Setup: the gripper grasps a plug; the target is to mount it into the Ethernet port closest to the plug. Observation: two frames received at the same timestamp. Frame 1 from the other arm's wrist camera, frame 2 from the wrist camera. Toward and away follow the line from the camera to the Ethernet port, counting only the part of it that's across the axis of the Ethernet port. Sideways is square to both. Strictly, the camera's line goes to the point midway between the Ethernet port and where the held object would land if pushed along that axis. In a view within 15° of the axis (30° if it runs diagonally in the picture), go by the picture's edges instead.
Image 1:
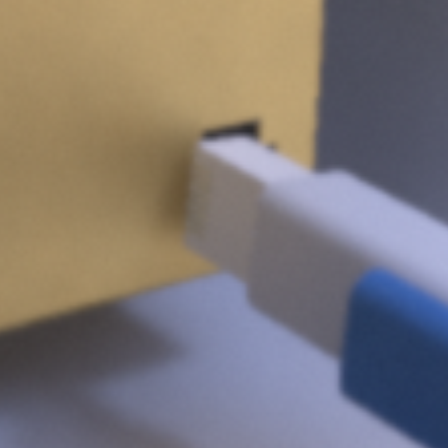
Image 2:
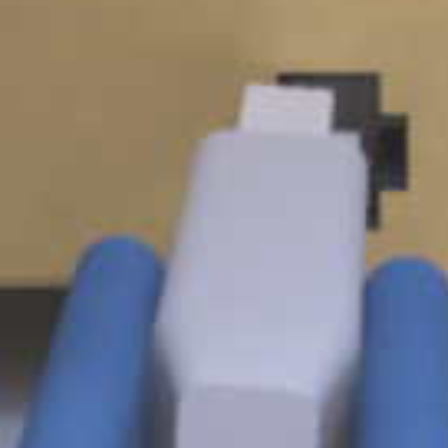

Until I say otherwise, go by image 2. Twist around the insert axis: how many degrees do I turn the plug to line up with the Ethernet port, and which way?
5°, counterclockwise

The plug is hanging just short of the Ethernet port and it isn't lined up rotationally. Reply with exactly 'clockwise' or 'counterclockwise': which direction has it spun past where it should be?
clockwise

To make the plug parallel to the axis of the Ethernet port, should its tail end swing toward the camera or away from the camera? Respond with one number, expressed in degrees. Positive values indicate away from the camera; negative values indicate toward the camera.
0
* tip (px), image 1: [213, 190]
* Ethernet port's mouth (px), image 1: [228, 180]
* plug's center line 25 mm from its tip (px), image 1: [356, 273]
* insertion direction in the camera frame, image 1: [-0.65, -0.23, 0.73]
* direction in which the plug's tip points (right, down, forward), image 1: [-0.65, -0.23, 0.73]
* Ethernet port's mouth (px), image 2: [329, 152]
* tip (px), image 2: [285, 157]
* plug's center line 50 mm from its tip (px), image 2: [251, 420]
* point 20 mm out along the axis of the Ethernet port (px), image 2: [321, 241]
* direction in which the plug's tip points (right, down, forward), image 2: [-0.04, -0.35, 0.94]
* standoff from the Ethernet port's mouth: 0.0018 m
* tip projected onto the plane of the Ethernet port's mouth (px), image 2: [286, 150]
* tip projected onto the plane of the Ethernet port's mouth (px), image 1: [203, 184]
